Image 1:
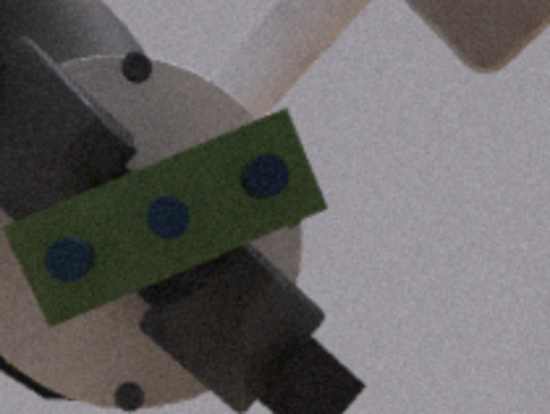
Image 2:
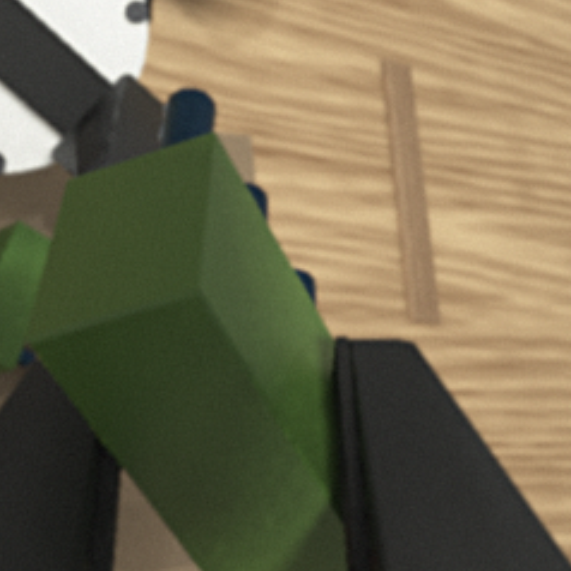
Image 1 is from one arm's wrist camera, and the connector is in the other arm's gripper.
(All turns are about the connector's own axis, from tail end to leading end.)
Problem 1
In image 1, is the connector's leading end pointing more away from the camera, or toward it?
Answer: toward
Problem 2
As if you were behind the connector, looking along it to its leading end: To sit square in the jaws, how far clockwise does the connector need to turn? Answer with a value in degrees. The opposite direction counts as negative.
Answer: 25
